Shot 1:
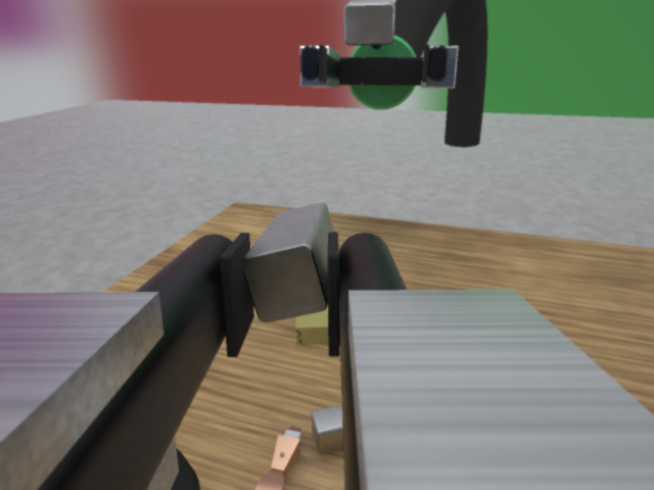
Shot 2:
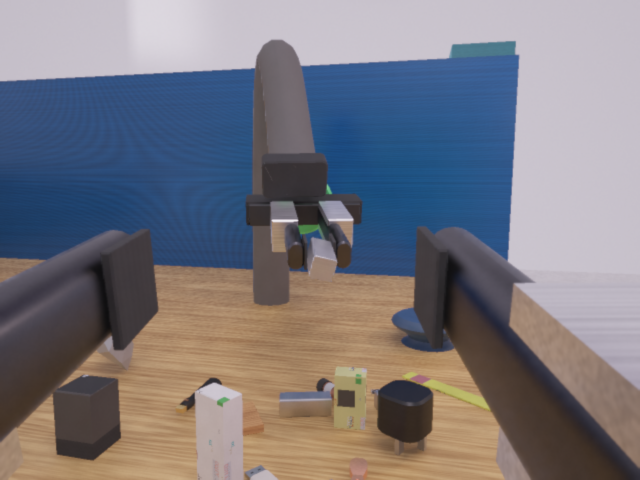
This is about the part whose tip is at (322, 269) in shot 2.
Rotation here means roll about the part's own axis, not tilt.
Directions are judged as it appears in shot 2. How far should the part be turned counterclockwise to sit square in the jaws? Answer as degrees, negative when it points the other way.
14.0
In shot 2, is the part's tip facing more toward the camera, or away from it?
Toward
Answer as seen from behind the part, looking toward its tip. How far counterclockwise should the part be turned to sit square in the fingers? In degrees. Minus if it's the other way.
-14.0
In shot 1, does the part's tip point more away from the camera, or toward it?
Away
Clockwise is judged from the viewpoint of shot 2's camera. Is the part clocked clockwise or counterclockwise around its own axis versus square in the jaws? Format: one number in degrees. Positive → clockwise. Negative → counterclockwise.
14.0
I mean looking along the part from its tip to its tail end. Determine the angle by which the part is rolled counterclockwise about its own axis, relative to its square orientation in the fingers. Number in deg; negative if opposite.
-14.0
